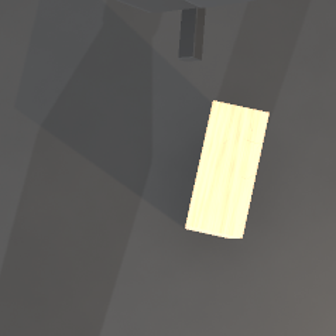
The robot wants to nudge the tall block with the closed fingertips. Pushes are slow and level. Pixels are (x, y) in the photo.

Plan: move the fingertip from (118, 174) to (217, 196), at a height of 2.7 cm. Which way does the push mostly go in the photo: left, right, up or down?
right

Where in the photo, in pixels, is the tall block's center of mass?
(222, 177)

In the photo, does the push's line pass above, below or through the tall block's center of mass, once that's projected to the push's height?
Below it

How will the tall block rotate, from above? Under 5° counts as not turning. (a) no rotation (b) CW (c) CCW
c
